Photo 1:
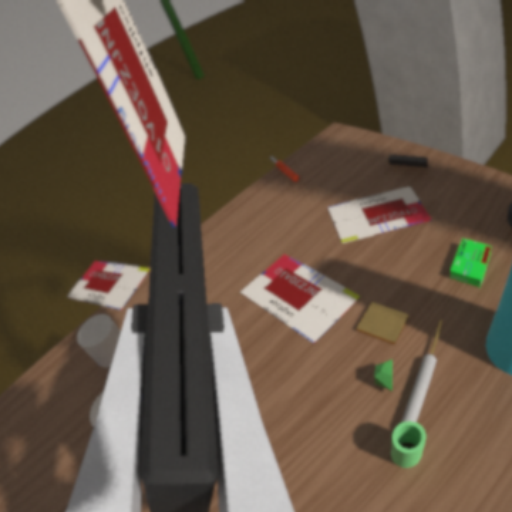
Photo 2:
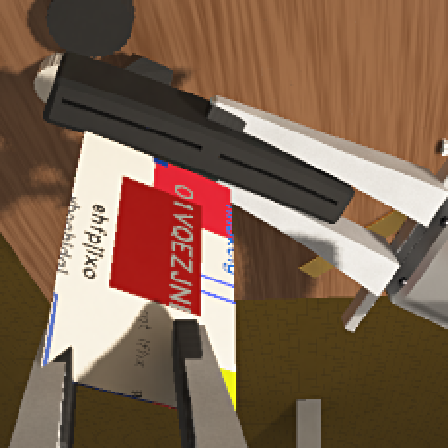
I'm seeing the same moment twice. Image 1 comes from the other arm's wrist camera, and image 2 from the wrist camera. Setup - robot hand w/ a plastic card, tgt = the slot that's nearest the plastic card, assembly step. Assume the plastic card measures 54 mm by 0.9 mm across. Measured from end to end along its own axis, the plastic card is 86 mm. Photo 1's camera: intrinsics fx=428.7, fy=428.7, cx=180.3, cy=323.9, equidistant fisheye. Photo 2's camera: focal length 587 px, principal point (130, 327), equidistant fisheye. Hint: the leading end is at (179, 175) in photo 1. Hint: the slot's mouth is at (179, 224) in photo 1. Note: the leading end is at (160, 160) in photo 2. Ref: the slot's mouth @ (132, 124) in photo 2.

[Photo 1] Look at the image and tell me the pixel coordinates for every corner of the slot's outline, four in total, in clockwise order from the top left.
(177, 188), (180, 188), (182, 271), (178, 271)
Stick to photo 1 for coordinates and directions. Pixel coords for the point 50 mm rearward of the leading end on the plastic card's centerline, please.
(114, 34)
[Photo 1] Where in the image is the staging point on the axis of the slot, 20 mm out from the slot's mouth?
(179, 178)
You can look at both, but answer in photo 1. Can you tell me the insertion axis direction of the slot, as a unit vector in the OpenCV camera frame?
[0.00, 0.65, 0.76]
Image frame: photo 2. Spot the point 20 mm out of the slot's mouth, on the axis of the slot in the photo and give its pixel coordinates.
(134, 144)
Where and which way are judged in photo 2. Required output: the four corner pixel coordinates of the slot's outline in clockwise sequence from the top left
(65, 100), (198, 146), (197, 149), (64, 104)
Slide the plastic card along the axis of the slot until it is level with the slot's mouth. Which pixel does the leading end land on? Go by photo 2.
(155, 132)
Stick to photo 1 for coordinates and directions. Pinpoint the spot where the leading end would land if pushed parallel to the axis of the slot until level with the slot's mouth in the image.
(179, 239)
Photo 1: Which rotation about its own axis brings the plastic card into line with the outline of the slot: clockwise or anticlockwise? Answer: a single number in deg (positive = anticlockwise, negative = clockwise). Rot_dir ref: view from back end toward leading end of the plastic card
4
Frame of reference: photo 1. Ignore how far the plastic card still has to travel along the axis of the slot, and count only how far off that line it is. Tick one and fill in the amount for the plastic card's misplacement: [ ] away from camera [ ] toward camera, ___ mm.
Toward camera, 8.9 mm
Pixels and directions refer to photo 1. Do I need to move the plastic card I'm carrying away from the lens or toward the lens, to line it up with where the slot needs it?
I need to move it away from the lens.
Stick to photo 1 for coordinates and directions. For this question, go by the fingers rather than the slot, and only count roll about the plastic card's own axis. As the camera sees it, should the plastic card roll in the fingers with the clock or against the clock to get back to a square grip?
against the clock
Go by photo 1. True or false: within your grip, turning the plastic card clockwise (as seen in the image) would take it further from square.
True
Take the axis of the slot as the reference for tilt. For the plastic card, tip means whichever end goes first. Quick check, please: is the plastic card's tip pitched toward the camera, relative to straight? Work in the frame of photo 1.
No
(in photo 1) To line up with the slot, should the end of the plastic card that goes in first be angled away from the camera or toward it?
toward
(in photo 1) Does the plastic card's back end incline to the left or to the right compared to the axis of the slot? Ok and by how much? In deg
left, 20°
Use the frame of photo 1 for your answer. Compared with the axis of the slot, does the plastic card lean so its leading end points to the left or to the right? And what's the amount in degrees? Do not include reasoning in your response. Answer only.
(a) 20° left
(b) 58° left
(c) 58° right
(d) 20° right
d
